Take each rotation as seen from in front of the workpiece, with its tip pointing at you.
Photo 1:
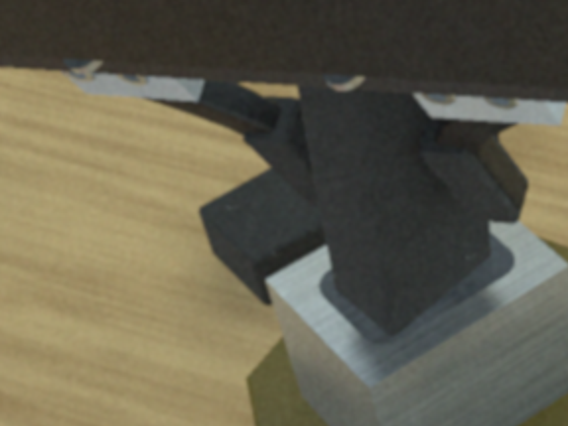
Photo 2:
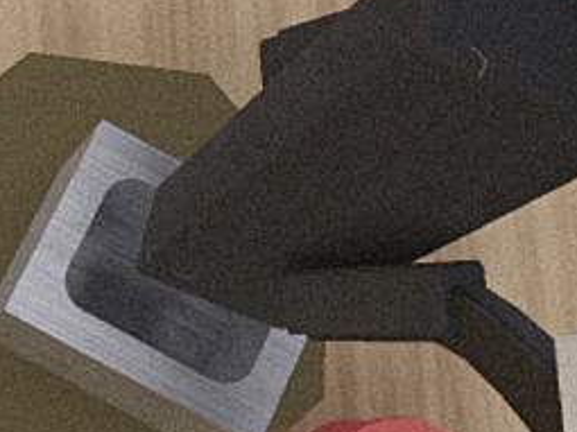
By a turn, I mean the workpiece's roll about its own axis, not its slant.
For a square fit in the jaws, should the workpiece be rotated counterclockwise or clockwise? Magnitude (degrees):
26.9° clockwise
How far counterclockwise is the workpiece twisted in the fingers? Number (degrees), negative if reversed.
+26.9
